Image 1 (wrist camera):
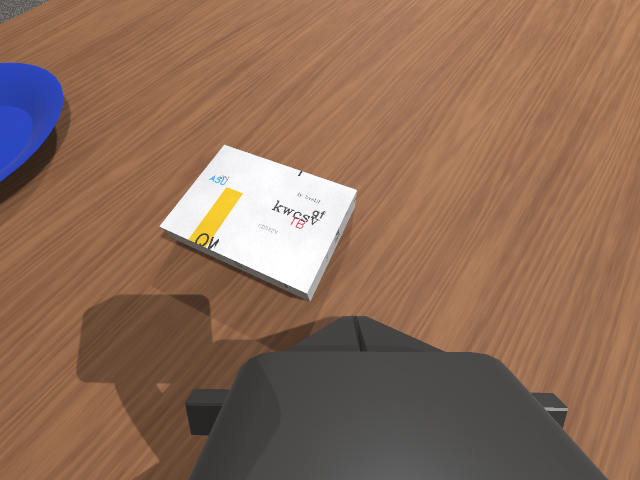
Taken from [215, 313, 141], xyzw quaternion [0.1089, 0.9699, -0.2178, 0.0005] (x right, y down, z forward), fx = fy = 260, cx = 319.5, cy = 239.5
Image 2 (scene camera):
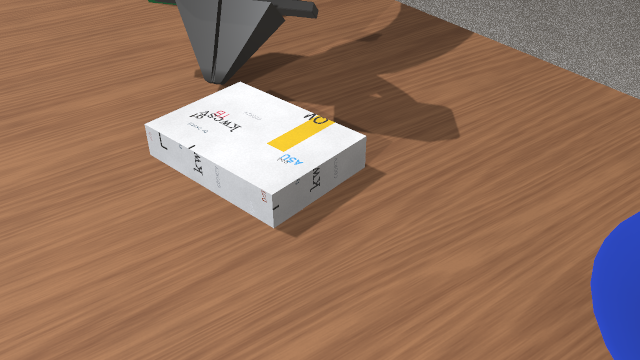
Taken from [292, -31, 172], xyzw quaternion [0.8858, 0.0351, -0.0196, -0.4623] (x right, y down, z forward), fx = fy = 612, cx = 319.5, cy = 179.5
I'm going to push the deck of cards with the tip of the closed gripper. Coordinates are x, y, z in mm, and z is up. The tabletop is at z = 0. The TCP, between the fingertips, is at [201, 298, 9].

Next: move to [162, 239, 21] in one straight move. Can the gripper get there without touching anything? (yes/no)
yes

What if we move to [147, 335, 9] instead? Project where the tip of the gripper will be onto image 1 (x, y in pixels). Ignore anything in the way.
[497, 378]
